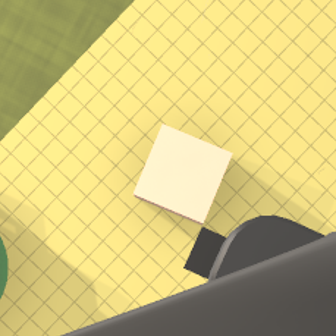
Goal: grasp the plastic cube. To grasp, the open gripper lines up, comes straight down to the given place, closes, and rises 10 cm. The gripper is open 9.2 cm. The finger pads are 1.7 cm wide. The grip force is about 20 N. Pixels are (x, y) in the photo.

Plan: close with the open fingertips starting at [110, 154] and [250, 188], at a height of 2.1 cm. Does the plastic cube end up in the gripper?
Yes.
